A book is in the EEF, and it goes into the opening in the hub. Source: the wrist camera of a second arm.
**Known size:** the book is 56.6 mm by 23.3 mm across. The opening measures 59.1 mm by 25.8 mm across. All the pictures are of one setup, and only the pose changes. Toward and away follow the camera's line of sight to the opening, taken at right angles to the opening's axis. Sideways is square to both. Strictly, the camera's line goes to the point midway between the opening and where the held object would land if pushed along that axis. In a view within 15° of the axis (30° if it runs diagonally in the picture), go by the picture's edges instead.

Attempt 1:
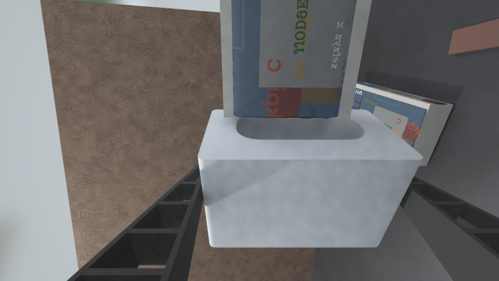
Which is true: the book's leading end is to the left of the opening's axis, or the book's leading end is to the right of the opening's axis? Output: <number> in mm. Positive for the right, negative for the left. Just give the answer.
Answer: -8
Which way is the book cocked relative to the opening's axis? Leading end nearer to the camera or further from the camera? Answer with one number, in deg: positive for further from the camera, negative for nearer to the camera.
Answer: -9.3
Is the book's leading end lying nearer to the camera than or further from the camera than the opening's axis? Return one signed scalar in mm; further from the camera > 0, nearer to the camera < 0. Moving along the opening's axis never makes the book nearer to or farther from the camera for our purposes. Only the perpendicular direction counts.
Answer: 4
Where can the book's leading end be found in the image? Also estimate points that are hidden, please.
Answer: (282, 112)
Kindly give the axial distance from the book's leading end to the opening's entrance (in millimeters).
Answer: 4

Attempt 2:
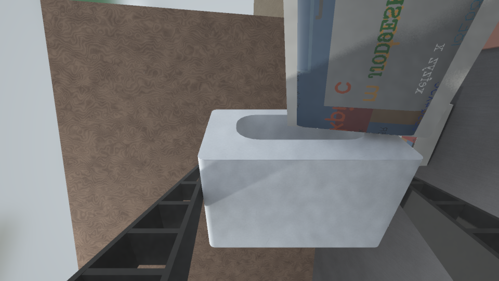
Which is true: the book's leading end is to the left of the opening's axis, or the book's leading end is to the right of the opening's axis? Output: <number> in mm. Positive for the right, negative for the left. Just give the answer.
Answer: 22
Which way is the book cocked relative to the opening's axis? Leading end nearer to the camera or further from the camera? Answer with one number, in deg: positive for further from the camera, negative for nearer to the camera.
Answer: 16.2
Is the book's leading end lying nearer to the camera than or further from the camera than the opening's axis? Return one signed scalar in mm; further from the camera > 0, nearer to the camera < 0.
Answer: 9
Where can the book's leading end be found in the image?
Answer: (350, 115)
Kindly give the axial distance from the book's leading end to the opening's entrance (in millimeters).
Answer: 5

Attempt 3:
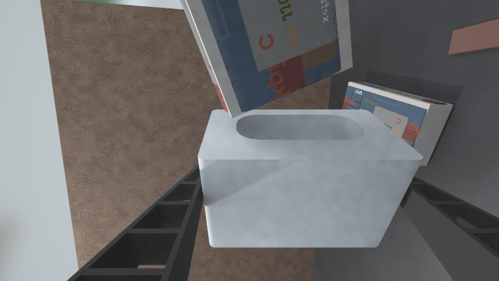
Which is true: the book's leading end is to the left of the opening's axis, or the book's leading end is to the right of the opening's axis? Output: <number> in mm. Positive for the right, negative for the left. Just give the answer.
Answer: -9
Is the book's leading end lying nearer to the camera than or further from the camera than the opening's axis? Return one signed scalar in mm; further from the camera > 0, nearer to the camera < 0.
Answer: 3
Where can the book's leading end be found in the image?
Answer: (282, 87)
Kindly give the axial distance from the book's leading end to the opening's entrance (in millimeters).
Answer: 17

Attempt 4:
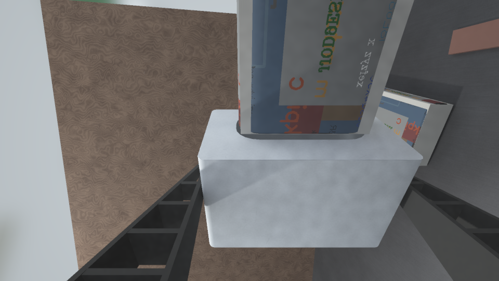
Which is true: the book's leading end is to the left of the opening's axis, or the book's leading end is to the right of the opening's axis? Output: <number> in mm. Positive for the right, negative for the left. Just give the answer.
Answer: 0
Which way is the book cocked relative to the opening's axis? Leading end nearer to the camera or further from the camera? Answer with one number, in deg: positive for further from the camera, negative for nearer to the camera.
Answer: 0.0
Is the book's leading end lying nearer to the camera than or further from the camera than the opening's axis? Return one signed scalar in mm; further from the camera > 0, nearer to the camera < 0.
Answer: 0
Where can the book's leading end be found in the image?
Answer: (298, 122)
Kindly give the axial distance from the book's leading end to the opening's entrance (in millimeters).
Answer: 2

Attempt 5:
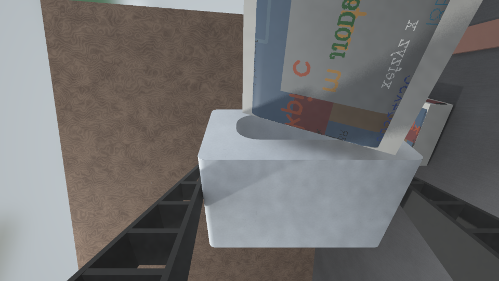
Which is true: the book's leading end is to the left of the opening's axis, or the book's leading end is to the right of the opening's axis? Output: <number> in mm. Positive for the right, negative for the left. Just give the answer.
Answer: 6
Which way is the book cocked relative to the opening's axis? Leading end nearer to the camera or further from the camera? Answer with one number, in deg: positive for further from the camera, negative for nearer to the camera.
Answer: 5.5
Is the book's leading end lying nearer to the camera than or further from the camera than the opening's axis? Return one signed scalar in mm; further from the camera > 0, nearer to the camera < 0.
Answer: -12
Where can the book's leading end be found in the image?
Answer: (315, 117)
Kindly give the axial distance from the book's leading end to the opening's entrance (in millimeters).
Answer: 10

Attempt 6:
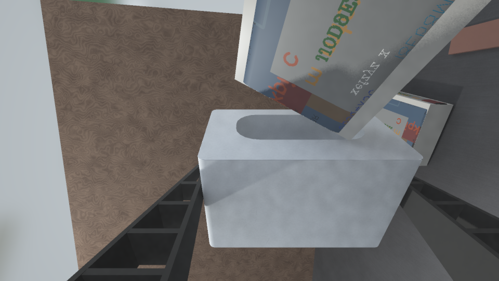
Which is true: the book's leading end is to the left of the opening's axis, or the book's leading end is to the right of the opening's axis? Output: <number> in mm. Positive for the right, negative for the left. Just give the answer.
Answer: -2
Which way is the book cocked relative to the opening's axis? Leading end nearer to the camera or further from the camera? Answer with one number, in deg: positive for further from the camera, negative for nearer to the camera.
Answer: 24.6
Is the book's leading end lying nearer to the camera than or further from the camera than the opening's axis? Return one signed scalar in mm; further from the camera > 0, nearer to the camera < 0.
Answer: 3
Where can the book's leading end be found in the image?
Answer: (298, 93)
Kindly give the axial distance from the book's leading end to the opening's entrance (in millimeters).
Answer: 15

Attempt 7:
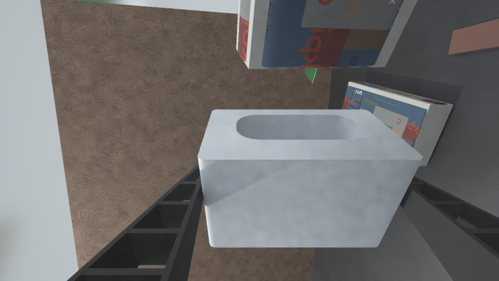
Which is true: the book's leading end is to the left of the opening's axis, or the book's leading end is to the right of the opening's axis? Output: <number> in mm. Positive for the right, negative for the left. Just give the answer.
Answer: 0
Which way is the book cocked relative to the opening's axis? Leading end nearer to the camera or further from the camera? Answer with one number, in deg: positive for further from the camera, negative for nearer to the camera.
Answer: 6.9
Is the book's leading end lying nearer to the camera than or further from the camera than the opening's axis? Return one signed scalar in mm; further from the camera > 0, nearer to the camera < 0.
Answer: -1
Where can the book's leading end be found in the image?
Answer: (308, 57)
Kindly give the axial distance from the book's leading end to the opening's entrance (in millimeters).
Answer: 31

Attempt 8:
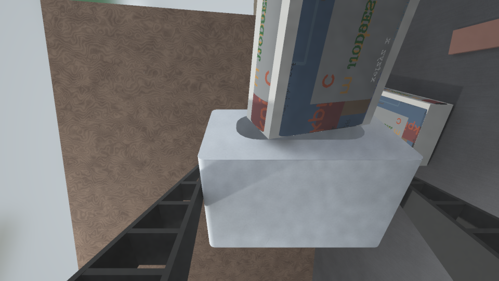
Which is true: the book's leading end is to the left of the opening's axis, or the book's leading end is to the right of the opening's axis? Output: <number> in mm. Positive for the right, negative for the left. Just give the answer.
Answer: 4
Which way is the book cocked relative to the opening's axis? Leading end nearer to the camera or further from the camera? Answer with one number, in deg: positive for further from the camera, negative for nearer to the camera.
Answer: -2.1
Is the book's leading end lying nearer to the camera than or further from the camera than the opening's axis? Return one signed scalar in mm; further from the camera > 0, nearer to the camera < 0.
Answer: 2
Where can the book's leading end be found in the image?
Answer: (308, 120)
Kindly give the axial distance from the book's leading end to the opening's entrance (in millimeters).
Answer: 3
